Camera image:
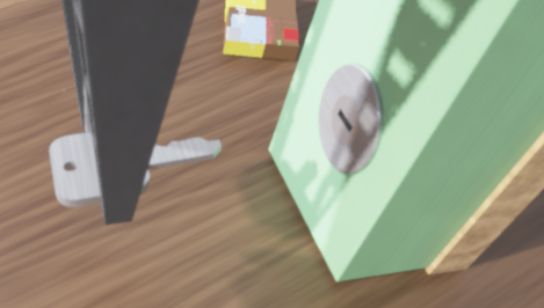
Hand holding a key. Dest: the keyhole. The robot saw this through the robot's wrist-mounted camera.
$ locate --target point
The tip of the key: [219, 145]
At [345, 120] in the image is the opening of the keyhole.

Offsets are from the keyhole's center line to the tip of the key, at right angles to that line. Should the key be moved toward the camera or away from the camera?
toward the camera

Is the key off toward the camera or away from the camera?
away from the camera

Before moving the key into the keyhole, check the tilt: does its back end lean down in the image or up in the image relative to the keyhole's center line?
Down

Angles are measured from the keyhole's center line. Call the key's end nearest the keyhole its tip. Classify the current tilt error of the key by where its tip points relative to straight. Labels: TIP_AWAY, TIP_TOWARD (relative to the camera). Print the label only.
TIP_TOWARD

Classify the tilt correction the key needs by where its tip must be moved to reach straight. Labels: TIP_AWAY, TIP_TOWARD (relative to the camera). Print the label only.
TIP_AWAY

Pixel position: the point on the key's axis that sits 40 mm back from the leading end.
[77, 169]

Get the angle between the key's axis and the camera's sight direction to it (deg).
75°

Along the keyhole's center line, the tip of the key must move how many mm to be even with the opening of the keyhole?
35.6 mm

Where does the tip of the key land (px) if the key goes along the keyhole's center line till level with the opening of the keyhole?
[339, 130]
